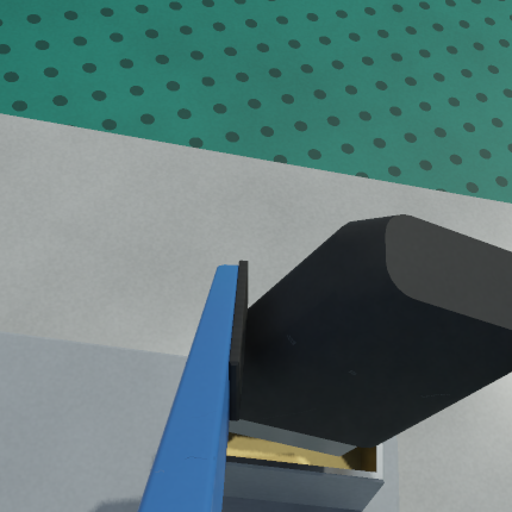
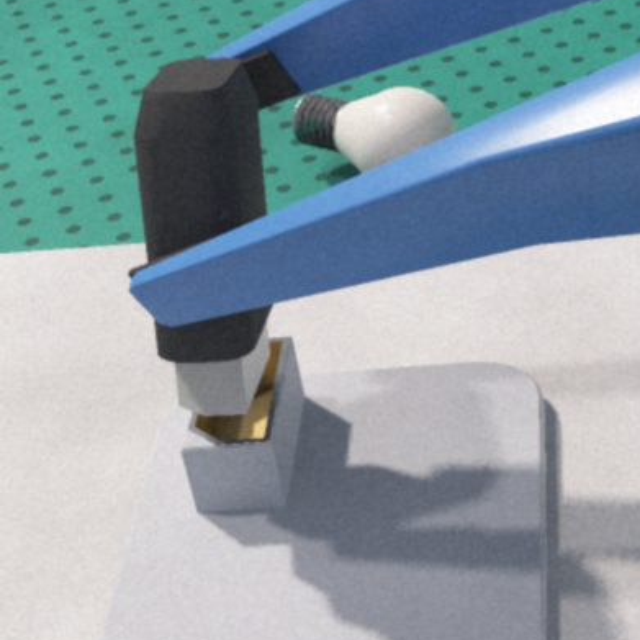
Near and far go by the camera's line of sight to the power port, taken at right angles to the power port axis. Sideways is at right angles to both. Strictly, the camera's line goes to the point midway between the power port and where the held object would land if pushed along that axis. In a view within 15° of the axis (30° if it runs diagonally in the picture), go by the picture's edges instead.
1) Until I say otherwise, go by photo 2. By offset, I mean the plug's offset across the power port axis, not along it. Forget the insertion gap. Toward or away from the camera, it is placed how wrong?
Too much toward the camera
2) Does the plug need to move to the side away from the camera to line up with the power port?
Yes
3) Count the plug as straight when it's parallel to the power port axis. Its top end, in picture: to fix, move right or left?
left
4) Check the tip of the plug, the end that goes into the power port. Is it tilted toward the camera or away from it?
Toward the camera
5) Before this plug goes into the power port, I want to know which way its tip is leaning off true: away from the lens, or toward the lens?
Toward the lens
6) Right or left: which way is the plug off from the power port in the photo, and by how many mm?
Left, 1.9 mm
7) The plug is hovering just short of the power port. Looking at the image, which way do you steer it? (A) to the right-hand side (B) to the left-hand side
A
